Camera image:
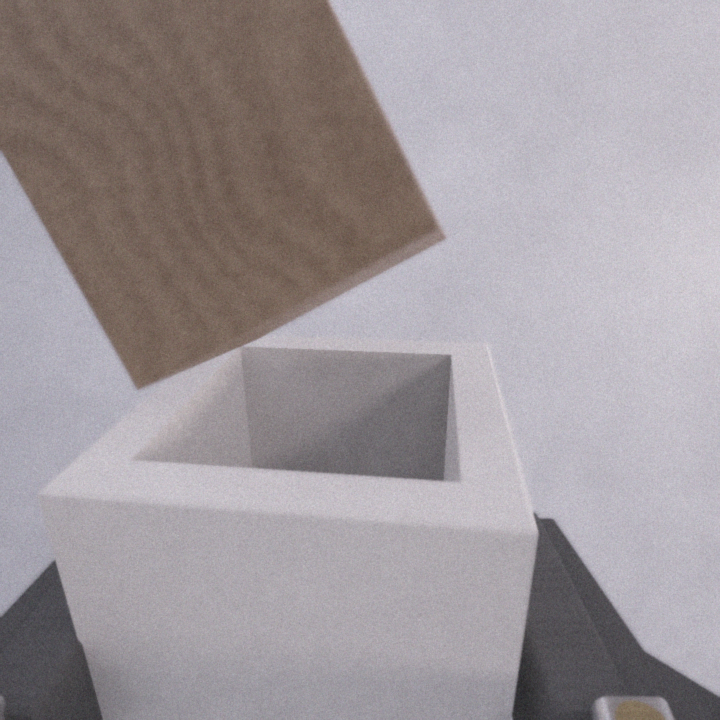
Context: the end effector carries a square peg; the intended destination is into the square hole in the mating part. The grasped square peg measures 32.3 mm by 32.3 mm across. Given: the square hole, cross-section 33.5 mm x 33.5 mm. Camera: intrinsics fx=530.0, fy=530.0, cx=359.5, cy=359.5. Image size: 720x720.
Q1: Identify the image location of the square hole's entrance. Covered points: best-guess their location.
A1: x=322, y=397
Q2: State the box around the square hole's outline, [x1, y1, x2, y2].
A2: [130, 346, 461, 482]
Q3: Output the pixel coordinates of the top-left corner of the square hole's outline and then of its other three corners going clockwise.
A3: x=240, y=346, x=451, y=354, x=461, y=482, x=130, y=460
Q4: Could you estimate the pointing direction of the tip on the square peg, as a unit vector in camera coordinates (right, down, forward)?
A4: [0.46, 0.88, 0.09]
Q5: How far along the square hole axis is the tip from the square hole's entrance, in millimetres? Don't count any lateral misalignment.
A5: 12.7 mm
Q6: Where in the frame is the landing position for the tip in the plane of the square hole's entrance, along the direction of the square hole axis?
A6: x=324, y=397
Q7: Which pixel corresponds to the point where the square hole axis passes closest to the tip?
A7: x=318, y=300
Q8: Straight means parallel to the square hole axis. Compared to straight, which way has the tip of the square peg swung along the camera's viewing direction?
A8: Toward the camera
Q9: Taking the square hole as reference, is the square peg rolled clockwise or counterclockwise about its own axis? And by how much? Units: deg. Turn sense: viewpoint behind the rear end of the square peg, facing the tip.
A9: 0 degrees
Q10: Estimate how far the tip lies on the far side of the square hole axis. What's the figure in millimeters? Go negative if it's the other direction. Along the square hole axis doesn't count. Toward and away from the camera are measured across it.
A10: -0.1
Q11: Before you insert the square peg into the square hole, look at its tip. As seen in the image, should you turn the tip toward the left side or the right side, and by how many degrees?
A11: The left side, 26 degrees
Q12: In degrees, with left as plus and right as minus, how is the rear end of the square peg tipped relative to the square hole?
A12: +26°
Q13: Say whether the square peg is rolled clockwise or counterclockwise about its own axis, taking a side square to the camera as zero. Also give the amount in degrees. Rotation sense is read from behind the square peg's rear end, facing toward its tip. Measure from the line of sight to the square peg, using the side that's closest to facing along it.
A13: clockwise, 15 degrees
